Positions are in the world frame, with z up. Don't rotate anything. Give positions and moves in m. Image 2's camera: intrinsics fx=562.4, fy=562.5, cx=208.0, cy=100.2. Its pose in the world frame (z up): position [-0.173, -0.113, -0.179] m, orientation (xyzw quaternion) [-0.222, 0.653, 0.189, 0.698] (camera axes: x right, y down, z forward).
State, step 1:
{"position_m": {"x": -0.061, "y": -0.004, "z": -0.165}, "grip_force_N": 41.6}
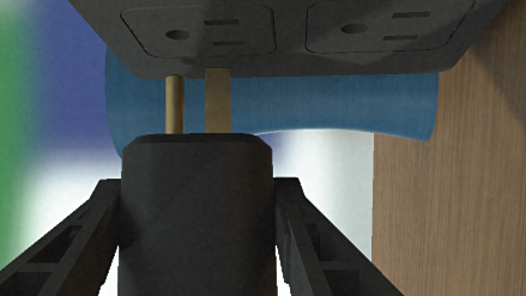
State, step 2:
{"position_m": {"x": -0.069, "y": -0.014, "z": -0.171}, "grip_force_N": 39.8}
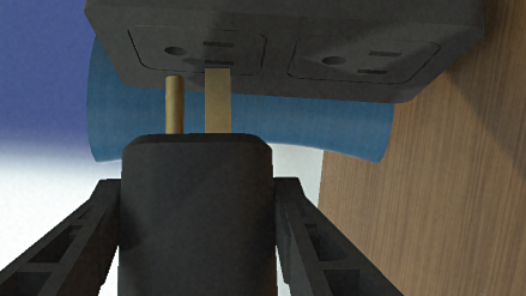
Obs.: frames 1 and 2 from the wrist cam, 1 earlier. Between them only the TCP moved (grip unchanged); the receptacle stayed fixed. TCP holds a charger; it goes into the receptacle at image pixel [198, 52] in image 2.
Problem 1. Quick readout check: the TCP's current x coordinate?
-0.069 m
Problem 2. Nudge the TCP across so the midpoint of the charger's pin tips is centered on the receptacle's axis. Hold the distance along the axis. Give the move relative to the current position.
{"x": -0.002, "y": -0.003, "z": 0.000}
